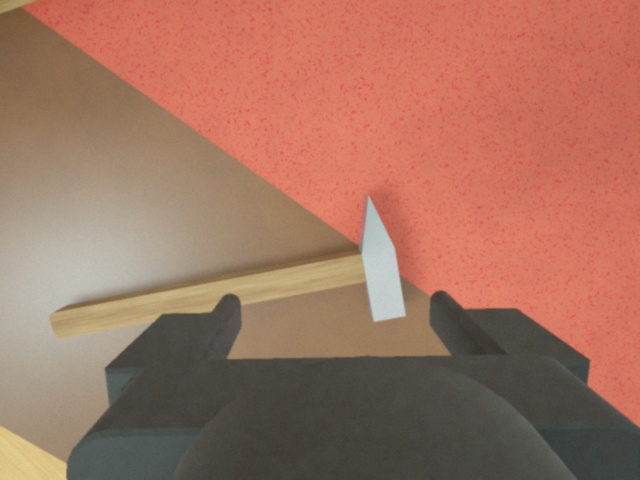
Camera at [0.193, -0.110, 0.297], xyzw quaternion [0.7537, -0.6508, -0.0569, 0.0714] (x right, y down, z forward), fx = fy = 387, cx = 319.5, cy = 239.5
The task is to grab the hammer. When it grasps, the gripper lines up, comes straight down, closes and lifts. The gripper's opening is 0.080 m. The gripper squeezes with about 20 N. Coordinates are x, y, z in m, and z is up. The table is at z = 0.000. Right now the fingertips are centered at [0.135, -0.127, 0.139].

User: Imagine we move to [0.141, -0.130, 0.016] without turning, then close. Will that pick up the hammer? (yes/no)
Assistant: no
